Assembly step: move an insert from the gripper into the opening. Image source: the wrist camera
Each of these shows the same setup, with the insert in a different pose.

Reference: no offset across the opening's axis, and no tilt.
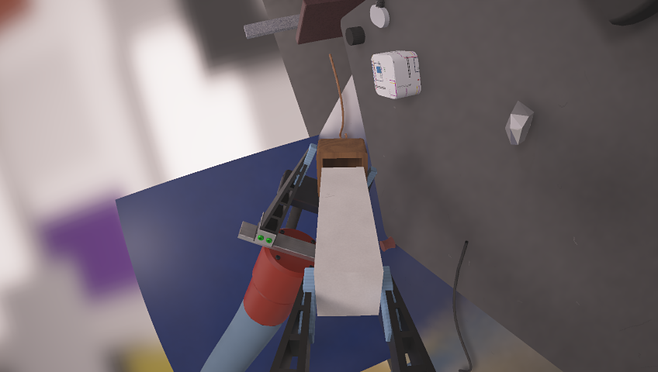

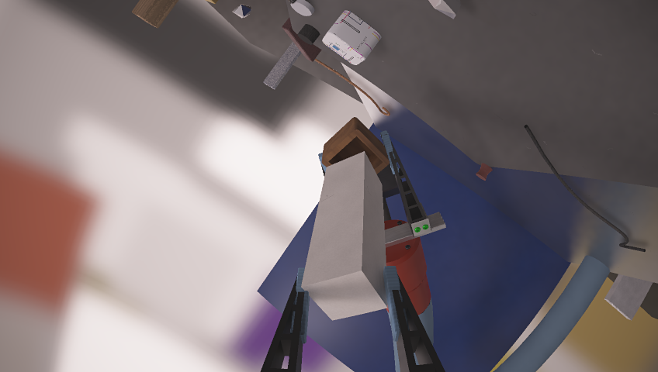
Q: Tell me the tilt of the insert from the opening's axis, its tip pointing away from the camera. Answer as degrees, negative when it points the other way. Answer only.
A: -4
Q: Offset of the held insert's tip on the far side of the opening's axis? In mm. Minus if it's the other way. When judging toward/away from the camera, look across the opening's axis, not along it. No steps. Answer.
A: 1
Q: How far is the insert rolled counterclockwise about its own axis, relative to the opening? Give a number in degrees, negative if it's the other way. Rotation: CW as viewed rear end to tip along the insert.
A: -17
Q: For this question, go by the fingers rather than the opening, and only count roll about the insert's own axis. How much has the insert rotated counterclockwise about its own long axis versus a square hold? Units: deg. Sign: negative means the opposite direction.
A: 27
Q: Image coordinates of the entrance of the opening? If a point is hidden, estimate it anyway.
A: (355, 161)

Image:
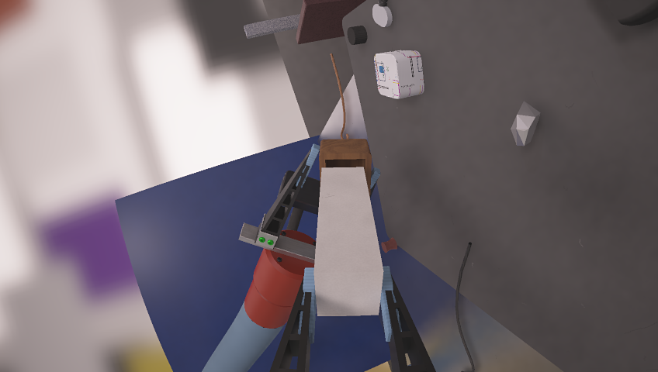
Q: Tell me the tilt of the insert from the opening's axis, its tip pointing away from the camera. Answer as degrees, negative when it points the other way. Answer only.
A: 0
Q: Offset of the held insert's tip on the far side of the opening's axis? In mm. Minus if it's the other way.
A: 1
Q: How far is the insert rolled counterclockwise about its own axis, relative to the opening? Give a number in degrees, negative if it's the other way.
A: 0
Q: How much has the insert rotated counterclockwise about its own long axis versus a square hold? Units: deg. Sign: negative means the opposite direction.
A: 0
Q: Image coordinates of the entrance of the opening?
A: (345, 177)
